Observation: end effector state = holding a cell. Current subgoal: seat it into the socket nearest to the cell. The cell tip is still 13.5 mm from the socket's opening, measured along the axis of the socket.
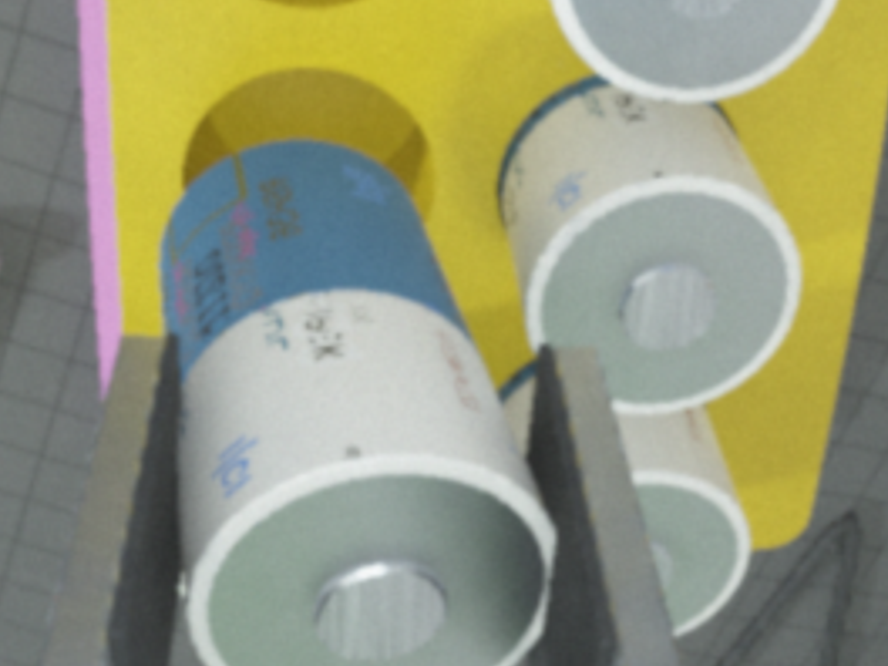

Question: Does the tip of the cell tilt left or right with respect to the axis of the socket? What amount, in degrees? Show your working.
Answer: Tip at (292, 257)
50 mm back along its center line: (379, 604)
If it were straight, that would be at (269, 615)
The difference has a component of 109.4 px right
At about 14.78 px/mm, that's 109.4 / 14.78 = 7.4 mm
Its back end leans asin(7.4 / 50) = 9° that way, so its tip points left
Answer: left, 9 deg

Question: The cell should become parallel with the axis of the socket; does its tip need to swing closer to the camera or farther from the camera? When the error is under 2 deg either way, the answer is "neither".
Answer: neither

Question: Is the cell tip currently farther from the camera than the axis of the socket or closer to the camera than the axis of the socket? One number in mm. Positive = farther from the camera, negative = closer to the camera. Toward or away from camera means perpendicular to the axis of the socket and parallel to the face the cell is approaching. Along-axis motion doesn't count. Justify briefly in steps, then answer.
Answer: Tip at (292, 257), socket at (308, 183)
Gap along the axis ≈ 13.5 mm
Pushed straight in, it lands at (296, 194)
Its miss has a component of 11.1 px farther from the camera
Scale that way ≈ 8.33 px/mm
Offset = 11.1 / 8.33 = 1.3 mm
Answer: 1.3
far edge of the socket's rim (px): (302, 291)
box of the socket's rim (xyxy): [182, 68, 435, 290]
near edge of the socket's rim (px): (315, 67)
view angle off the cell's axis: 30 deg
